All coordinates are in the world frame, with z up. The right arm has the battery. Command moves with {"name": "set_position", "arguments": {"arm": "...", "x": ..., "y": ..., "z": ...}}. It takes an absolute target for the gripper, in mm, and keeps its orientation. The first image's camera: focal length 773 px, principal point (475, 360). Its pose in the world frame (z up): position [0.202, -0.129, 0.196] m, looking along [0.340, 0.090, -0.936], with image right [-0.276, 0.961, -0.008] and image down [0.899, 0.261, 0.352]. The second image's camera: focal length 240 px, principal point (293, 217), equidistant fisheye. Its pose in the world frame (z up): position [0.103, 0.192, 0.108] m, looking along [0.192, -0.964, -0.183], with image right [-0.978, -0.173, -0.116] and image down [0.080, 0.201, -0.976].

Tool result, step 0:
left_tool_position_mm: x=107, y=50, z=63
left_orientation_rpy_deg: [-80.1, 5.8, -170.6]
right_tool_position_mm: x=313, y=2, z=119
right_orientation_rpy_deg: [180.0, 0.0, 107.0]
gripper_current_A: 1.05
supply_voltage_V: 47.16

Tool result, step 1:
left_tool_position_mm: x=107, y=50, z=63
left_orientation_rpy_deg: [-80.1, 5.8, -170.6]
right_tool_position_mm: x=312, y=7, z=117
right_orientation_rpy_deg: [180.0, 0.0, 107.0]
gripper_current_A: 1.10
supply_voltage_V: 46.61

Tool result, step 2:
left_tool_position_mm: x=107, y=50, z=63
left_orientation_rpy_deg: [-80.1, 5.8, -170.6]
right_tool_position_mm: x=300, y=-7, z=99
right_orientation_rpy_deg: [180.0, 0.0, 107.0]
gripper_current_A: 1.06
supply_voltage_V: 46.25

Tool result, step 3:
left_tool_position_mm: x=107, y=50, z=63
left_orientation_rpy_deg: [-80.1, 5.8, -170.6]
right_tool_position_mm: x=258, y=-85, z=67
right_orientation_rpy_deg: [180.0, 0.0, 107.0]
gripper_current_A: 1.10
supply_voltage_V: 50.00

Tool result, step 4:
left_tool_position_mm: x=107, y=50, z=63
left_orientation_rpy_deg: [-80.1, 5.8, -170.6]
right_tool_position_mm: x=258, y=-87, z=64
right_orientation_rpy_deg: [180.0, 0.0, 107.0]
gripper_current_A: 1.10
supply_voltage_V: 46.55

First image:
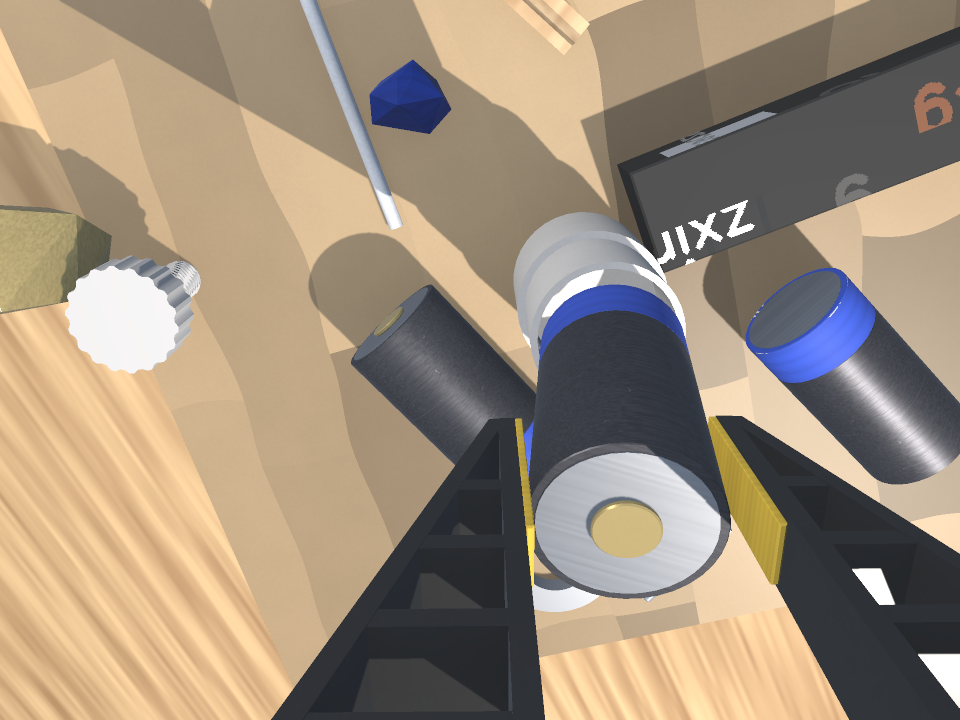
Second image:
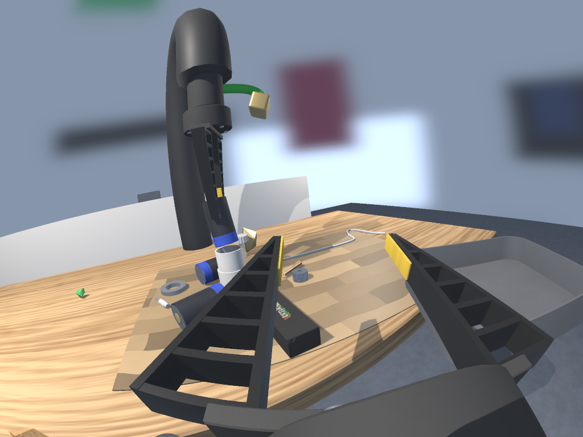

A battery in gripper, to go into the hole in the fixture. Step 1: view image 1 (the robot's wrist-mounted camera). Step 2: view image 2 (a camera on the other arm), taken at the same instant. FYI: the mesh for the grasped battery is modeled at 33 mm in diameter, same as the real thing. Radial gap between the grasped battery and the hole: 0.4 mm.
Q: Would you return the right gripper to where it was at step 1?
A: {"name": "set_position", "arguments": {"arm": "right", "x": 312, "y": 7, "z": 117}}
